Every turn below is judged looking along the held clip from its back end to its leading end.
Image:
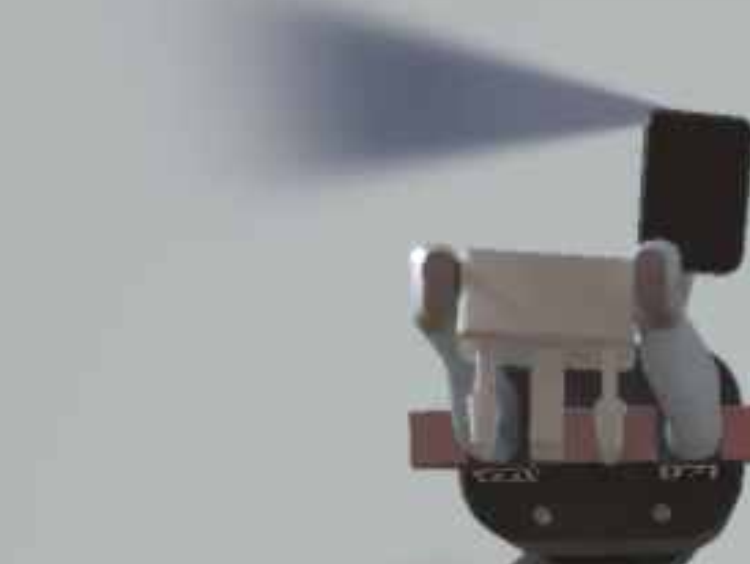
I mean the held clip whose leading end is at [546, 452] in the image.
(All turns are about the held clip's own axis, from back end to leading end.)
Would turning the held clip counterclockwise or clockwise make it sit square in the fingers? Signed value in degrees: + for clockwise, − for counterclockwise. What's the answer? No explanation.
6
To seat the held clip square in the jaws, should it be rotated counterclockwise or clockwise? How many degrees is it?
6° clockwise
